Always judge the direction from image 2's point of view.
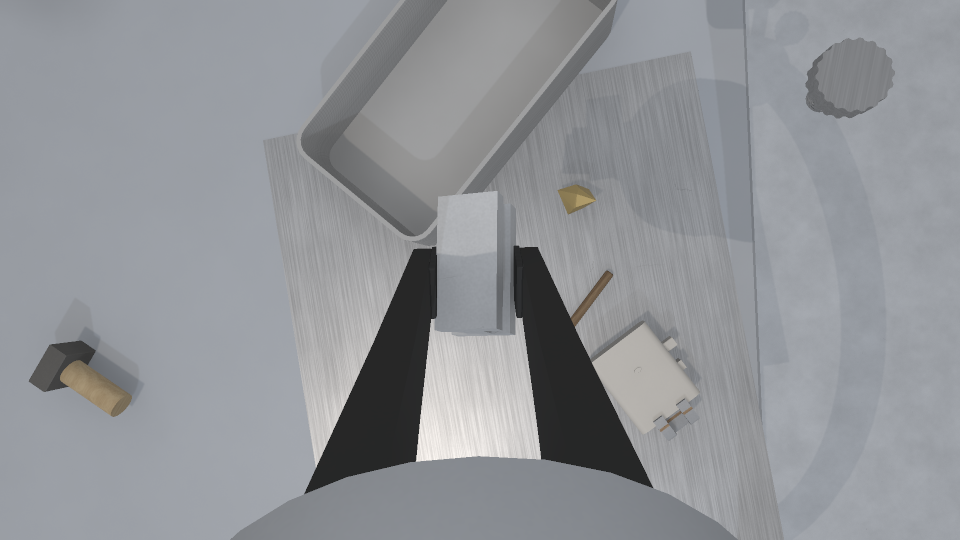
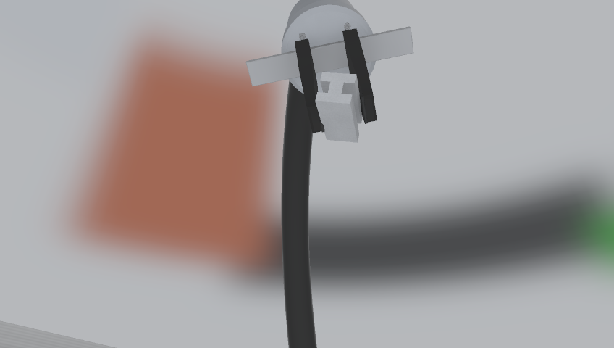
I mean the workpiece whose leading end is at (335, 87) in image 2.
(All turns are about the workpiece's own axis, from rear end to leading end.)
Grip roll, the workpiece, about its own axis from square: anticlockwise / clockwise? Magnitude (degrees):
Clockwise, 19.8 degrees
